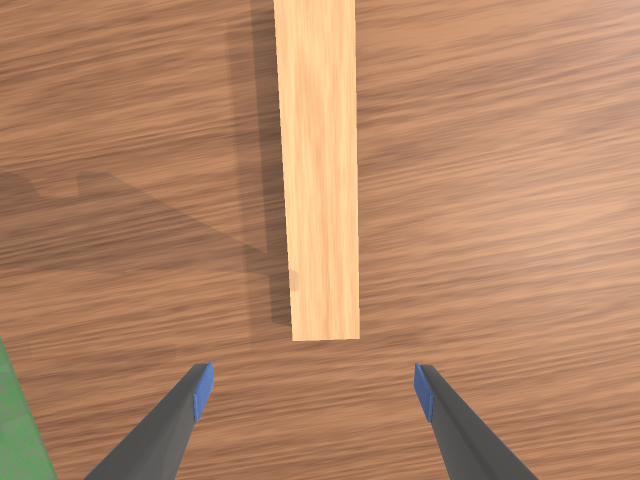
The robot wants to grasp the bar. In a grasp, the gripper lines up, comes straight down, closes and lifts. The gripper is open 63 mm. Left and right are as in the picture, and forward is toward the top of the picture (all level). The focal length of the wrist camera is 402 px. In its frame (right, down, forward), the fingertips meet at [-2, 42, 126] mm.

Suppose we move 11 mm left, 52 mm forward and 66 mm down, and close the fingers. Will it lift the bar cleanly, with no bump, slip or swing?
Yes

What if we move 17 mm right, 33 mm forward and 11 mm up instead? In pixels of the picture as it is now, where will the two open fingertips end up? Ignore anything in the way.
[258, 284] and [492, 286]

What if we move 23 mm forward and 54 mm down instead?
[241, 257] and [387, 258]

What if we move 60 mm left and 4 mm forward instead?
[17, 363] and [222, 364]
